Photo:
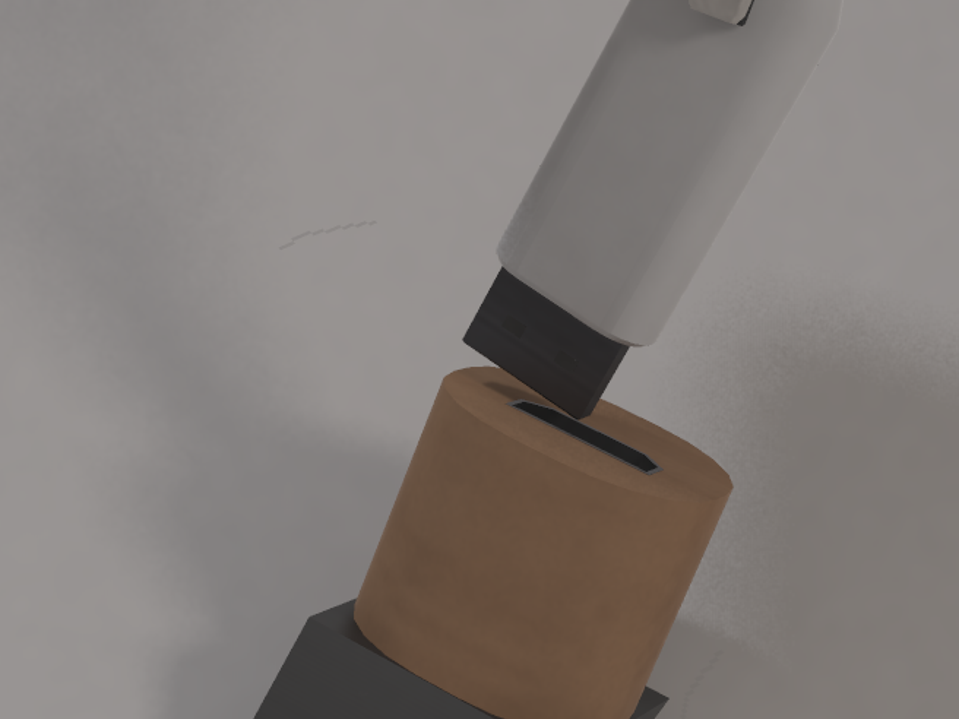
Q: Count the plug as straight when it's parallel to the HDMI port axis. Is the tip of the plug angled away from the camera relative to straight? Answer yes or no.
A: yes

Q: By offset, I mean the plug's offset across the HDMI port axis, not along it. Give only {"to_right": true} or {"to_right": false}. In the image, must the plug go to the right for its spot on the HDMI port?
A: {"to_right": true}

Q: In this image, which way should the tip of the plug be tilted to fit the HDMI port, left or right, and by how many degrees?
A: Right, 7 degrees

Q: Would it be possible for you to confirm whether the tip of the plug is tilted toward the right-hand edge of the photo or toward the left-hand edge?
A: It is tilted toward the left-hand edge.

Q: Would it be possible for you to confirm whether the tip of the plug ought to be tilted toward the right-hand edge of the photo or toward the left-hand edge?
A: It ought to be tilted toward the right-hand edge.

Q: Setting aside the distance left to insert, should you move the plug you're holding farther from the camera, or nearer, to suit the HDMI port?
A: Nearer

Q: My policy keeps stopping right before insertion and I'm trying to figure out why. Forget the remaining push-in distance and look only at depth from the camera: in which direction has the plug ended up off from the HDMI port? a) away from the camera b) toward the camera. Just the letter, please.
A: a
